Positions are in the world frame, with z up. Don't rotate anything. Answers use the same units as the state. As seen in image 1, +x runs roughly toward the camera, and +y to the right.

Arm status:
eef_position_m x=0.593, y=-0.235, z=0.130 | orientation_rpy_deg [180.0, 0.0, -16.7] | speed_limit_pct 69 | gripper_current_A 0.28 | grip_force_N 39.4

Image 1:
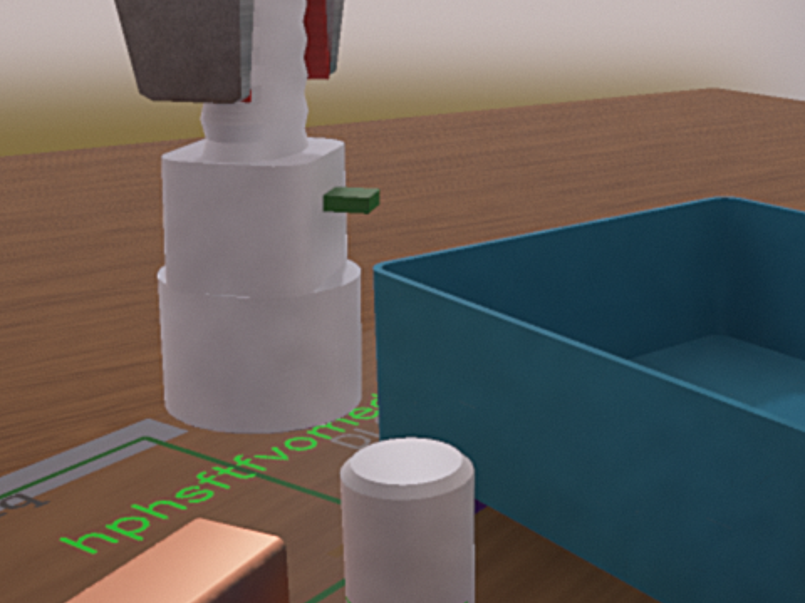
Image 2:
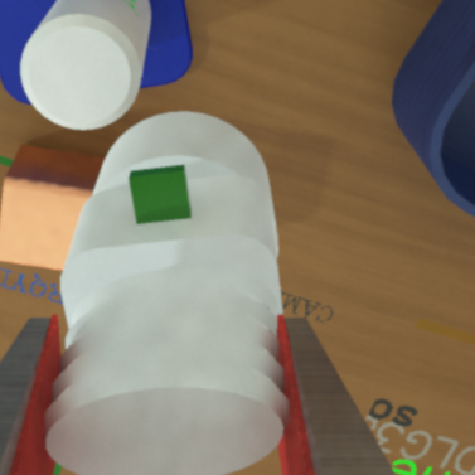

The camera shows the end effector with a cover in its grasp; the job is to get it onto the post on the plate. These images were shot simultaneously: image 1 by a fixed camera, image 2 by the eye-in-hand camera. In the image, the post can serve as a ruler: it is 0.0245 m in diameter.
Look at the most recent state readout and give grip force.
39.4 N
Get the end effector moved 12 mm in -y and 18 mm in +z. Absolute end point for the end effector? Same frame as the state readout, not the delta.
x=0.593, y=-0.247, z=0.148
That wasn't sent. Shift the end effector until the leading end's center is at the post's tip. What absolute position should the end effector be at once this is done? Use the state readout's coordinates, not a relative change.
x=0.578, y=-0.213, z=0.112
